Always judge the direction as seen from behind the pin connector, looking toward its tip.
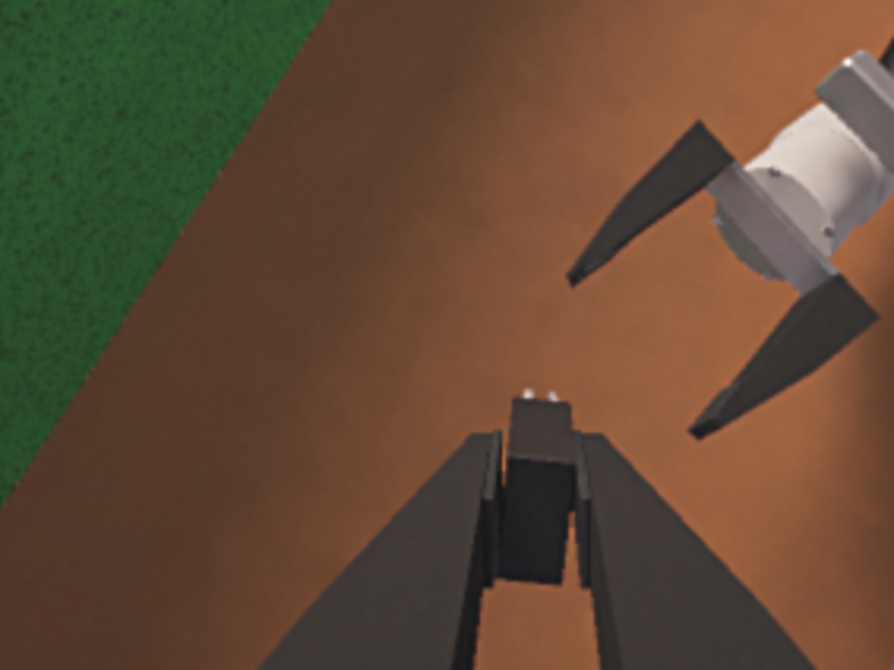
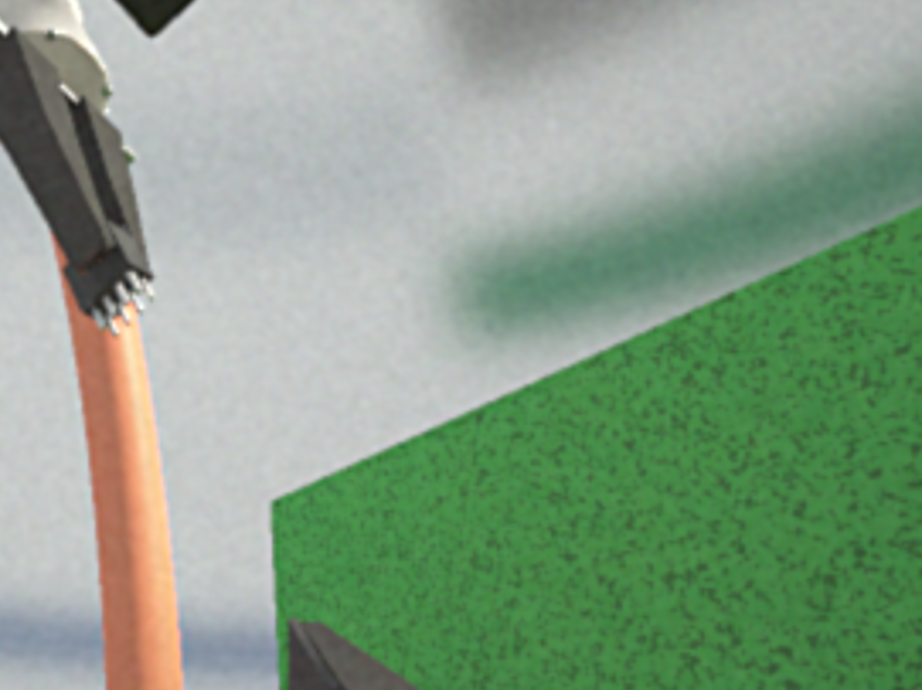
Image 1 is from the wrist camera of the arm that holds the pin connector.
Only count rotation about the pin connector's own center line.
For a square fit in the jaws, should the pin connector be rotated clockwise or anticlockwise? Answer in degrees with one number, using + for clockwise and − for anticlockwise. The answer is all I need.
-6

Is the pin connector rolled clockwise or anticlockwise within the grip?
clockwise
